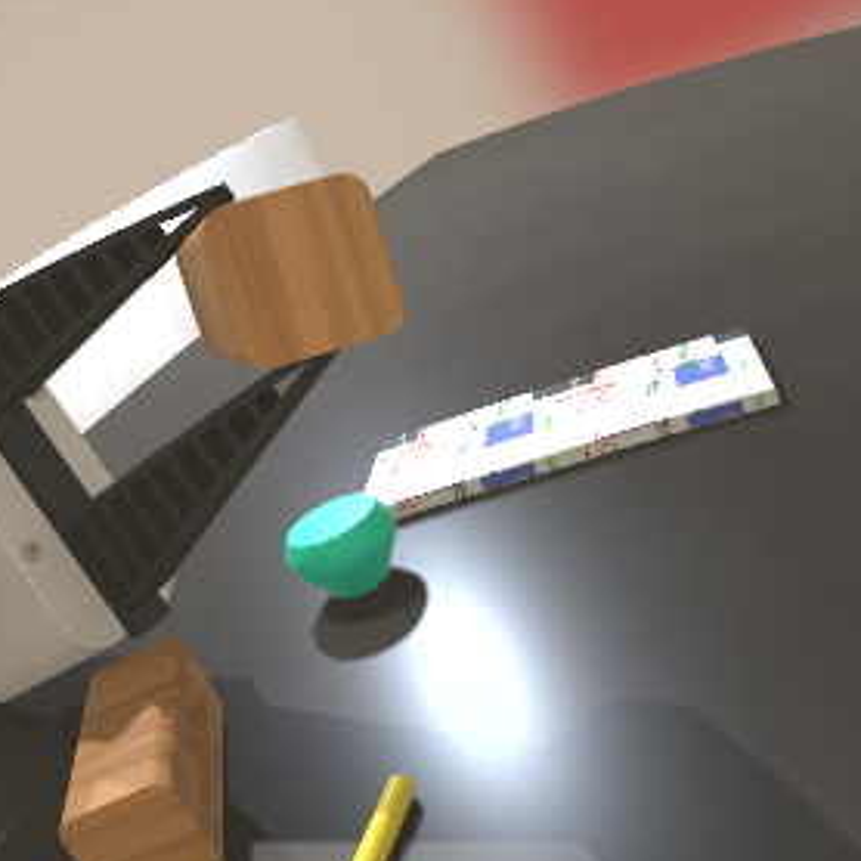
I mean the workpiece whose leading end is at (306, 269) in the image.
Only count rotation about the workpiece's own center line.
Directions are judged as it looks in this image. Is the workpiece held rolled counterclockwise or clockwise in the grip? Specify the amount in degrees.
clockwise, 16 deg

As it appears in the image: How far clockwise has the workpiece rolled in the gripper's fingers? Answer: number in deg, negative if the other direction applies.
16

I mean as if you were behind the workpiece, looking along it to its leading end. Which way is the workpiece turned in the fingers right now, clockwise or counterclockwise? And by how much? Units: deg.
counterclockwise, 16 deg
